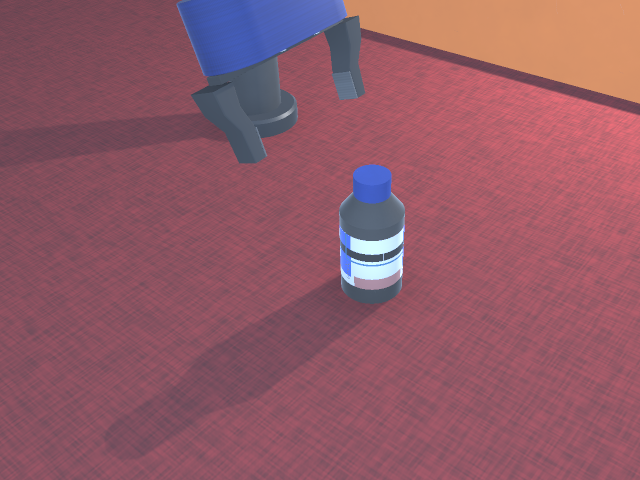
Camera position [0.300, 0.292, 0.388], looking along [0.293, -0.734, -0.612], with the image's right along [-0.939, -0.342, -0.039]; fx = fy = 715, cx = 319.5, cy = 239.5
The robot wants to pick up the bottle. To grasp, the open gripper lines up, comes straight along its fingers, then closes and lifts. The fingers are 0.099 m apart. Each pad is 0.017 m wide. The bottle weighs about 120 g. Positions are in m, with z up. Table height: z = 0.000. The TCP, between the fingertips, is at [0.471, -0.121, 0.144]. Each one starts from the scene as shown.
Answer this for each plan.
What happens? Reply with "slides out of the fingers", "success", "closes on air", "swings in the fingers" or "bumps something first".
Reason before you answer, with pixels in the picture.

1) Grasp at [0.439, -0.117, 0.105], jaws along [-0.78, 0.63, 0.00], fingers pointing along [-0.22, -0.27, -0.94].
Open fingertips: [312, 153] and [387, 215]
Their height above the table: 0.105 m
Way in: clear.
Between the pads: nothing. They close 0.003 m short of it.
Answer: closes on air

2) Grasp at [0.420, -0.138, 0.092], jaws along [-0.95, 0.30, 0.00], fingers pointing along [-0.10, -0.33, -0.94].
Open fingertips: [328, 167] and [440, 208]
Their height above the table: 0.092 m
Way in: clear.
The fingers overlap it by 0.017 m from their tips.
Width at the pads: 0.028 m
Once gripped, the pads press on it head-on.
Weight: about 120 g
Center of mass: [371, 239]
The pads can hold that.
Answer: success
